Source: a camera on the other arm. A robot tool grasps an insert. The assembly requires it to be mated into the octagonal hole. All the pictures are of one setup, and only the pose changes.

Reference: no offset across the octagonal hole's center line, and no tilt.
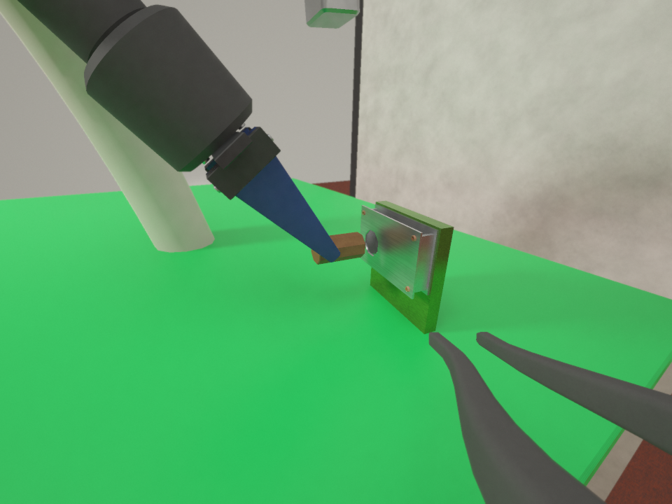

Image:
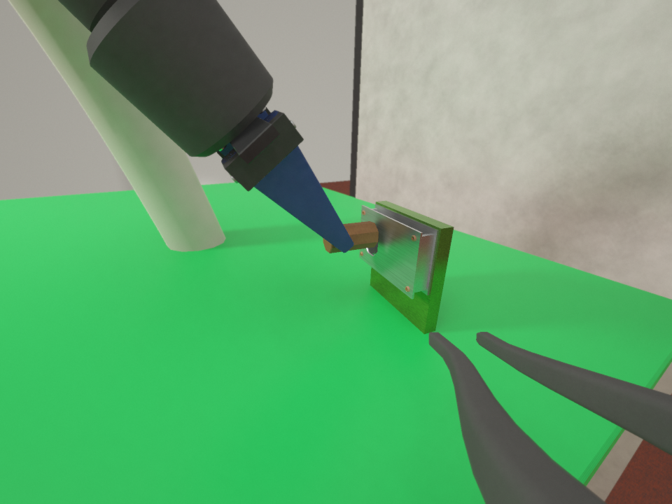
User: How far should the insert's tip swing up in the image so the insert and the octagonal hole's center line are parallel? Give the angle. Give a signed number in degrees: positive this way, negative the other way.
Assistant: 1
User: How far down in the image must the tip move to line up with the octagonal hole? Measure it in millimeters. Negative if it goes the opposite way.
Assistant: 7.1
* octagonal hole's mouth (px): (371, 242)
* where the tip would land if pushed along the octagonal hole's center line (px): (376, 233)

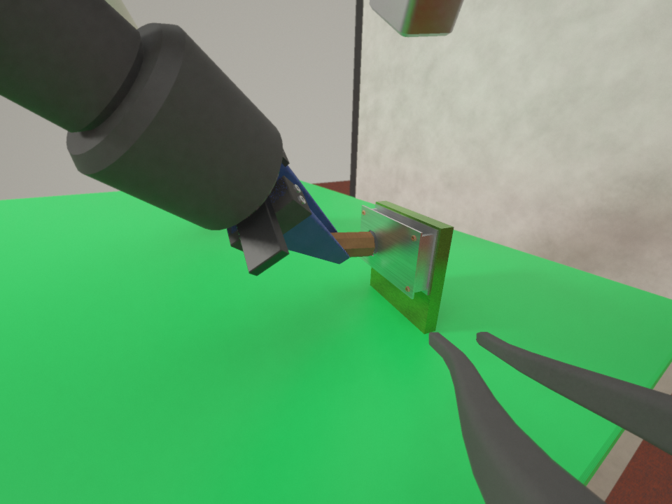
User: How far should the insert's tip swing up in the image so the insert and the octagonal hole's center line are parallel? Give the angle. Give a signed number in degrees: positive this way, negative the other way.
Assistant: 5
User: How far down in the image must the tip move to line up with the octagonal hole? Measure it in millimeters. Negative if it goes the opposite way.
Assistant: -0.9
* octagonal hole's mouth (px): (371, 242)
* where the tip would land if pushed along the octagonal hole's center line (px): (372, 243)

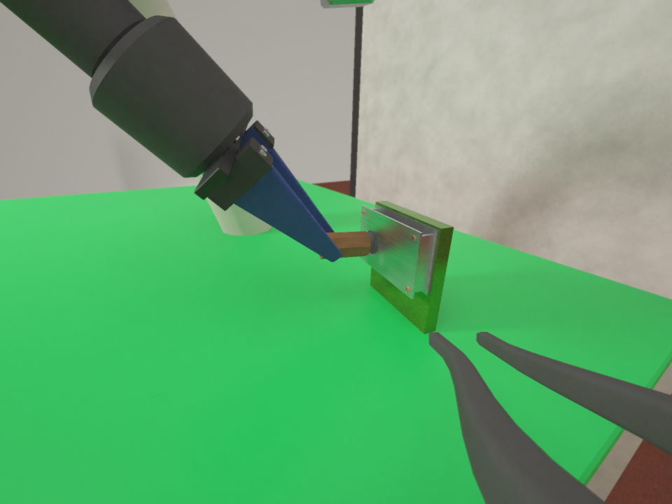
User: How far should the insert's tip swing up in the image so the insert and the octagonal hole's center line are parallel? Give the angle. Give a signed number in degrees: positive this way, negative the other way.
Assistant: 5
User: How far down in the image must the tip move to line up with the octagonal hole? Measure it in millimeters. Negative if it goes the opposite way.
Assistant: -0.1
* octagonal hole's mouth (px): (371, 242)
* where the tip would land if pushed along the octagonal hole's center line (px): (371, 242)

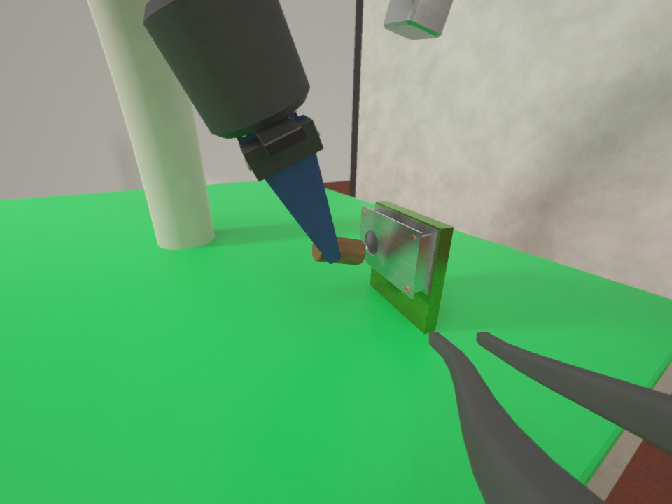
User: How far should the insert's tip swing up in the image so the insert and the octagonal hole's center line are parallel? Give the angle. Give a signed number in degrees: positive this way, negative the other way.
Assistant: 13
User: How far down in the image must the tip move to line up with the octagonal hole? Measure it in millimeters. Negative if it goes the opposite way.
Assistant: -6.8
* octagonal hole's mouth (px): (371, 242)
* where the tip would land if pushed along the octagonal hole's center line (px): (370, 250)

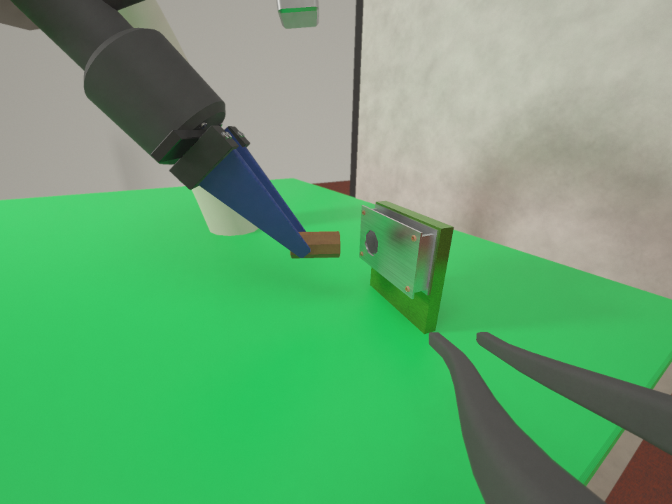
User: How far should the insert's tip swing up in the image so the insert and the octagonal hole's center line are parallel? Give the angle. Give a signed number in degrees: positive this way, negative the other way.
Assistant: 7
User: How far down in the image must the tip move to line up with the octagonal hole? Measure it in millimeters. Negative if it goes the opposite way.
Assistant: 2.6
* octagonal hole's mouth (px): (371, 242)
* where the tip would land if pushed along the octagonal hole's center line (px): (369, 239)

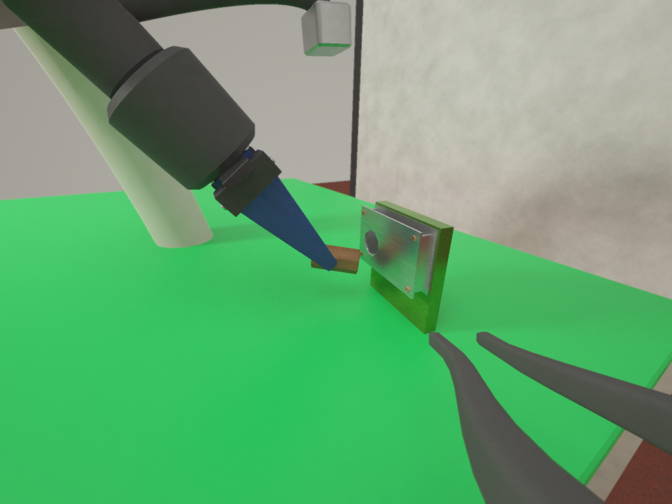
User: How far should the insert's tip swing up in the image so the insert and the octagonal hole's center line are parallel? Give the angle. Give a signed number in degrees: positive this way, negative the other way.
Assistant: 18
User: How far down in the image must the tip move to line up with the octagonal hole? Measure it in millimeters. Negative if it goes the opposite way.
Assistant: -14.5
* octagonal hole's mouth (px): (371, 242)
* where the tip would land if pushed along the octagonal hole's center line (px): (369, 259)

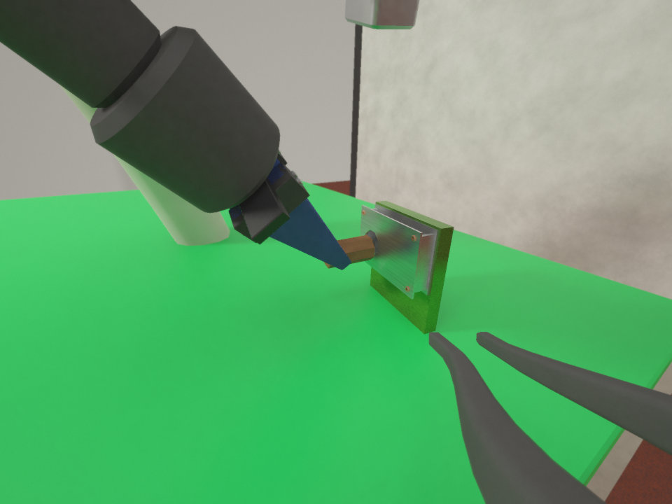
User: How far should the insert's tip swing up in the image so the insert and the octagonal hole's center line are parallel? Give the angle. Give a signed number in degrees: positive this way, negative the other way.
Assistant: -2
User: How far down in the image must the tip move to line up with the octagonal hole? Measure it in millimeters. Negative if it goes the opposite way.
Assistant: -3.6
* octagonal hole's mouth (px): (371, 242)
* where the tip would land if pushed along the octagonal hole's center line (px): (370, 247)
